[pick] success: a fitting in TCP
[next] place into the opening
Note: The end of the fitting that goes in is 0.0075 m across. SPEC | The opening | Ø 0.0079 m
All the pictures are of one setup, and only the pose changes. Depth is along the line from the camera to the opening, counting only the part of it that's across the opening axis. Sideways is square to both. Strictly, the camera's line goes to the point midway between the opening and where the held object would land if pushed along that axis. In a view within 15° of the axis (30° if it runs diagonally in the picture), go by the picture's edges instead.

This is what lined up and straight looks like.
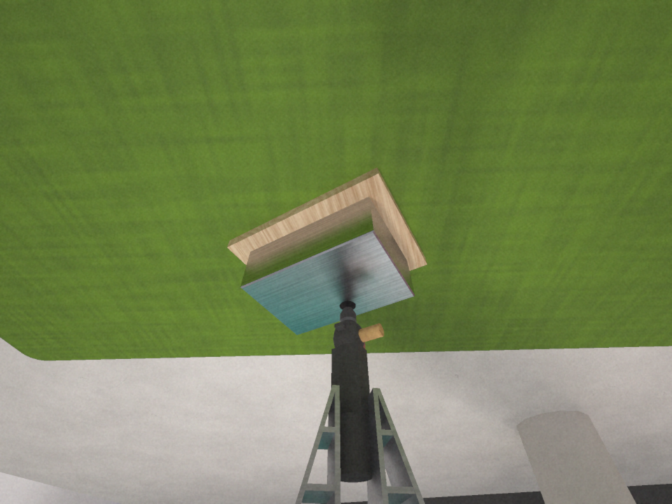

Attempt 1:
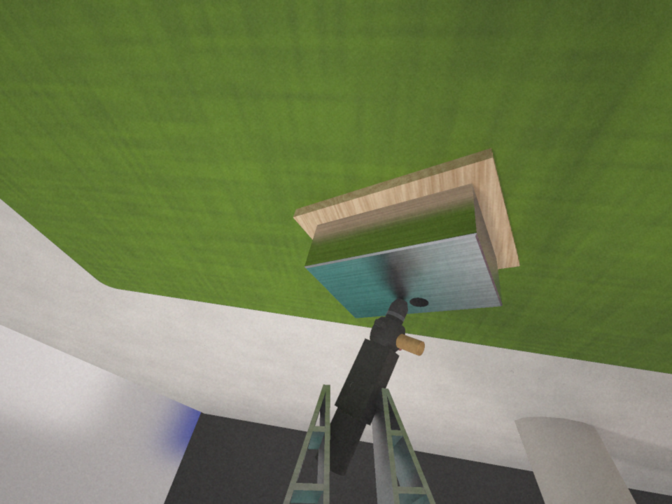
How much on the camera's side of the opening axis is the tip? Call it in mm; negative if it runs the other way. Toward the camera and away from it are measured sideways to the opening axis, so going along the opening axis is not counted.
+2
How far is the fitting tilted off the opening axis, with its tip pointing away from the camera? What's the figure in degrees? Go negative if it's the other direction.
-13
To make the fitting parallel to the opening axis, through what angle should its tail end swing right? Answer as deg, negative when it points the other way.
+18
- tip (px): [402, 300]
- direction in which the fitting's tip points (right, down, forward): [0.45, -0.84, 0.31]

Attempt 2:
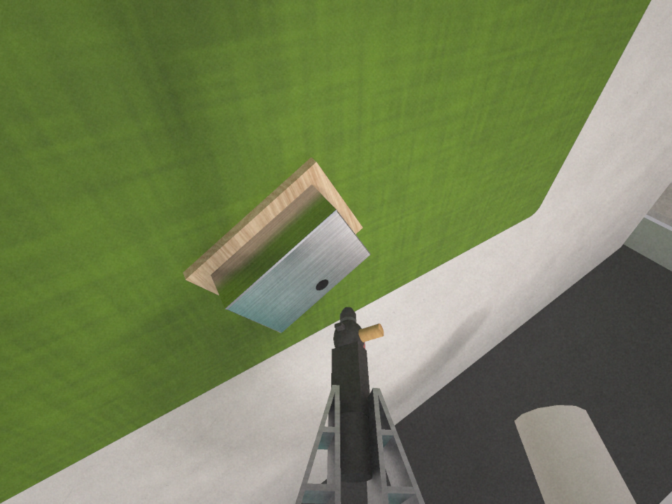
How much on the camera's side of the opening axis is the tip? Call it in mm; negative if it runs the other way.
+5
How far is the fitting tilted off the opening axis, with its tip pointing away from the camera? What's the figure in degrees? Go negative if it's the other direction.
+14
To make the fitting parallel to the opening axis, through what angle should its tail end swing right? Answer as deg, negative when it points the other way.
+28
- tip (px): [347, 309]
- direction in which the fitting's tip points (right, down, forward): [0.00, -0.68, 0.73]

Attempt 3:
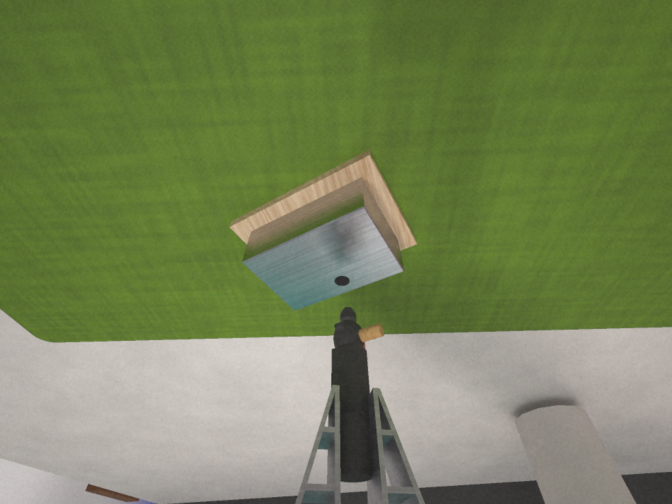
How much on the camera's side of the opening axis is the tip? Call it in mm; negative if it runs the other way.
-1
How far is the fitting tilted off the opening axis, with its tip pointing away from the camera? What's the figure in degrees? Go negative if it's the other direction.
0
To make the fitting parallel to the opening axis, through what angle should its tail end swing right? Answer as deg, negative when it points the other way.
0
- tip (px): [347, 309]
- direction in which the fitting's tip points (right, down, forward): [0.00, -0.68, 0.73]

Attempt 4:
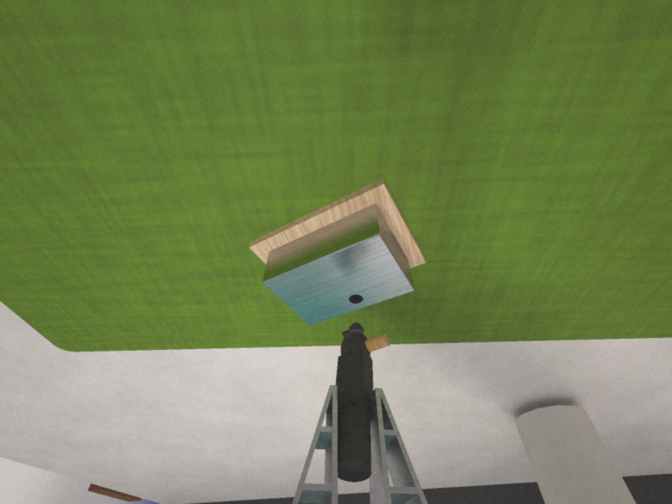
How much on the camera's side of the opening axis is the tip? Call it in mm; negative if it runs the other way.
+4
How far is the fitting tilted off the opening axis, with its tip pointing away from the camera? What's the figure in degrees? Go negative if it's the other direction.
+15
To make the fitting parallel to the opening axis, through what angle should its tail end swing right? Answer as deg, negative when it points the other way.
+3
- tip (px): [356, 325]
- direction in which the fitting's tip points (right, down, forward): [0.08, -0.48, 0.88]

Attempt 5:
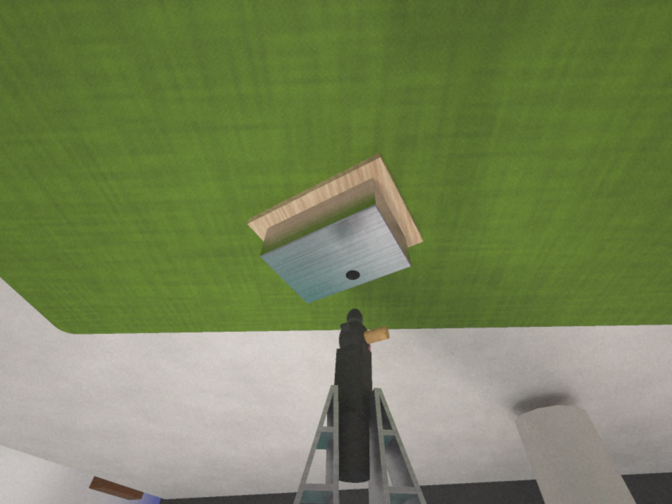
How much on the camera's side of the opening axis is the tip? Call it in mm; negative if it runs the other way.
+4
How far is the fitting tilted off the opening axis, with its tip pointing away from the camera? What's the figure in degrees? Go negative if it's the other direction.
+1
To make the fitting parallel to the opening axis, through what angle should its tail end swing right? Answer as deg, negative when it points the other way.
+3
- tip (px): [354, 311]
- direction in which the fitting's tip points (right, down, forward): [0.06, -0.66, 0.75]

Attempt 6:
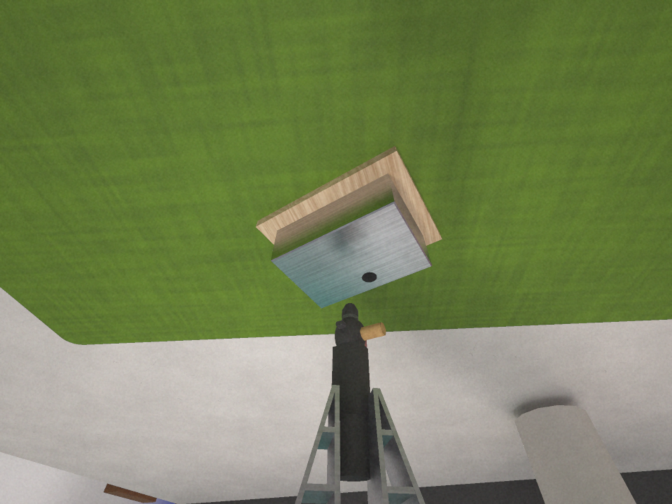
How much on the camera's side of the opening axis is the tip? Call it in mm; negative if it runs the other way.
+3
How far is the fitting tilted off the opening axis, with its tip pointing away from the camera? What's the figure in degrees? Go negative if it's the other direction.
-4
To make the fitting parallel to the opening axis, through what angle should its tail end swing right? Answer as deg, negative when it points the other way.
+2
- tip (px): [349, 305]
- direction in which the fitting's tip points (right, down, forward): [0.02, -0.73, 0.68]
